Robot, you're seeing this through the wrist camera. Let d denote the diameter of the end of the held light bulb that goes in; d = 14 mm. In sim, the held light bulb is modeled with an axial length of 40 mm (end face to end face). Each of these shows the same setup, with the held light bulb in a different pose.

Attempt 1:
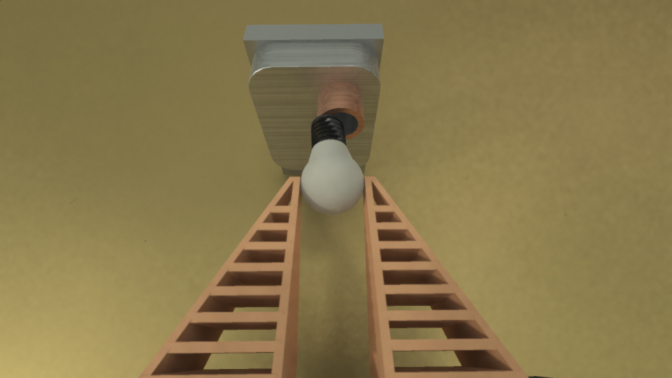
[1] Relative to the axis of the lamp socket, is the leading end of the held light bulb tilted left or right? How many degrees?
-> Left, 4°
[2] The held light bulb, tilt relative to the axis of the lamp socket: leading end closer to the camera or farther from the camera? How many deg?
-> Farther, 3°

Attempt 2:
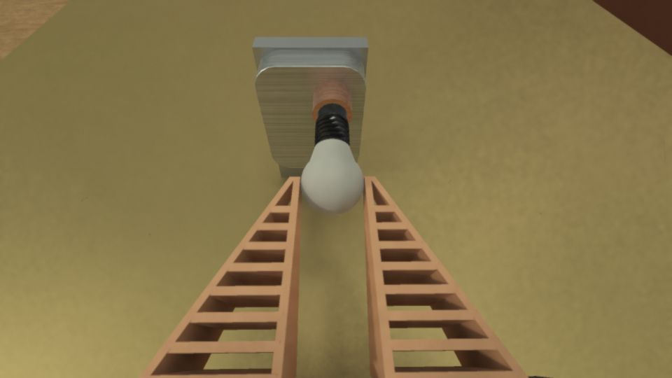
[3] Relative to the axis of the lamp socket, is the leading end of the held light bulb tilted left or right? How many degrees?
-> 0°
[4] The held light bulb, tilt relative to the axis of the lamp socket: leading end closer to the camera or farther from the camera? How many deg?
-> Closer, 7°

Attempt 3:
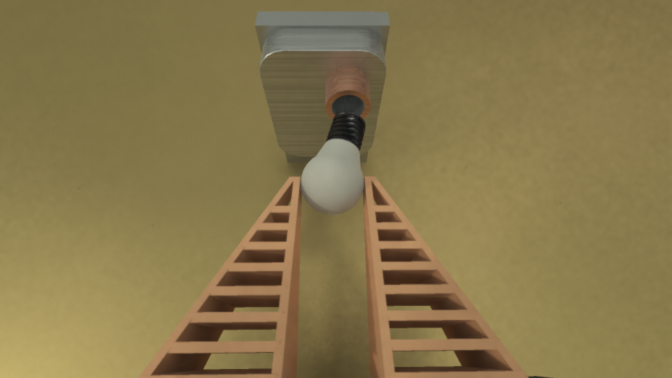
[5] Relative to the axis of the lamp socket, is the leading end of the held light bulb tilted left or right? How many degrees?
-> Right, 15°
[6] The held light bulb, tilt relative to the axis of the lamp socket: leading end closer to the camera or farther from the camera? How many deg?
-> Closer, 2°
